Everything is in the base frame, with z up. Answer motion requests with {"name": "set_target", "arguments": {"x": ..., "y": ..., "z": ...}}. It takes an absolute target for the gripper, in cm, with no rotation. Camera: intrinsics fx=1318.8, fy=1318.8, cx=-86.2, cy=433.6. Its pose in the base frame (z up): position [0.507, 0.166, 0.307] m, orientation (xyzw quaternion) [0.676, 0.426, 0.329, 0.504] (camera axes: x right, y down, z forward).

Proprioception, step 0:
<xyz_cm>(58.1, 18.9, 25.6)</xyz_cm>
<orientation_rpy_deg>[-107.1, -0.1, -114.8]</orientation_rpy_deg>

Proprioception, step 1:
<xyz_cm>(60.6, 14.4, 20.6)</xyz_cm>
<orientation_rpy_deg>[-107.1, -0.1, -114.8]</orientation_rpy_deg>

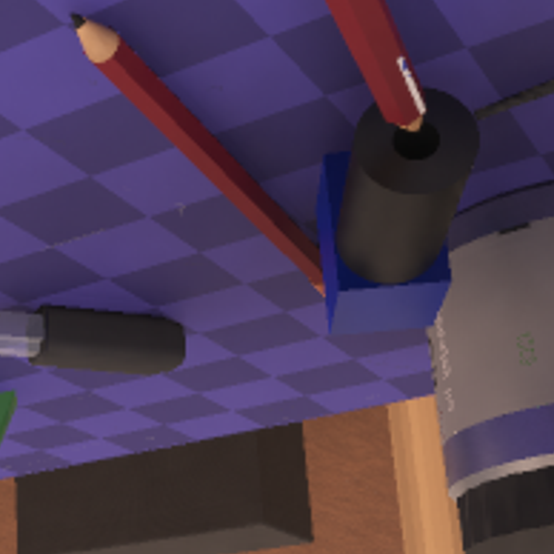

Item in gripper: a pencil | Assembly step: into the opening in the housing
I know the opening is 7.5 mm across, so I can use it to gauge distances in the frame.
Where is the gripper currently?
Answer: (60.6, 14.4, 20.6)

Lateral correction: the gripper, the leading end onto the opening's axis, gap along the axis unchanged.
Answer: {"name": "set_target", "arguments": {"x": 60.6, "y": 14.4, "z": 20.7}}

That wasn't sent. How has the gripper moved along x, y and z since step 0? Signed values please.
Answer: (2.5, -4.5, -5.0)
